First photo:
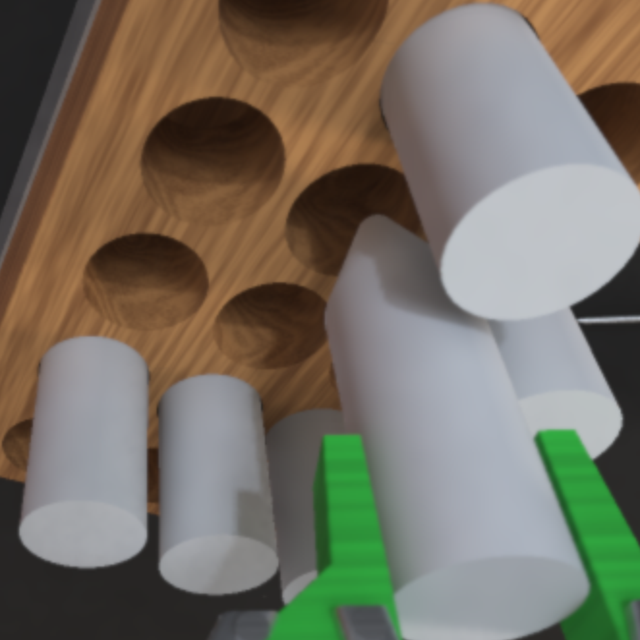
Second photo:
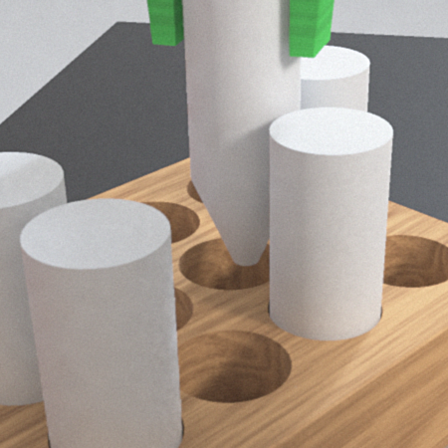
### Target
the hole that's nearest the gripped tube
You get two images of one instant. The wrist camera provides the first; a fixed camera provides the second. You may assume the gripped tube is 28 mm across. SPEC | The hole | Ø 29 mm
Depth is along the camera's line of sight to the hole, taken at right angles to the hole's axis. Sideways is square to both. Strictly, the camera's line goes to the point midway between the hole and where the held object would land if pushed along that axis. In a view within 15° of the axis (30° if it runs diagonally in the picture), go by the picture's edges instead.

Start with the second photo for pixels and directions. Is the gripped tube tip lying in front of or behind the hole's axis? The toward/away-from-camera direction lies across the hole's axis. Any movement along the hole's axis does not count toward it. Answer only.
In front
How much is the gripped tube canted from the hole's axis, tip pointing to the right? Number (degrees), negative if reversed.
0.0
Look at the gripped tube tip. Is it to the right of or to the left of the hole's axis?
Right
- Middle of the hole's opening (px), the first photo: (353, 223)
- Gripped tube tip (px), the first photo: (374, 228)
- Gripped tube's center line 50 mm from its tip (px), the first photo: (426, 406)
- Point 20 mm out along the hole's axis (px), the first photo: (369, 285)
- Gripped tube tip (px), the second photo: (246, 259)
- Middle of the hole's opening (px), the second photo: (231, 262)
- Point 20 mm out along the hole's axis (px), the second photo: (229, 196)
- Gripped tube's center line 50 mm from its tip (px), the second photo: (243, 82)
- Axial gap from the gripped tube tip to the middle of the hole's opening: 1.8 mm
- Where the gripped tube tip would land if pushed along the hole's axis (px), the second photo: (246, 265)
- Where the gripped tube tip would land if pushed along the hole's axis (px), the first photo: (373, 223)
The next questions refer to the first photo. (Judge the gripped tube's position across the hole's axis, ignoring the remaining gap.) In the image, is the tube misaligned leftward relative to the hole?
No
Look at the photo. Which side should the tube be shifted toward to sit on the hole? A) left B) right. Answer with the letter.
A
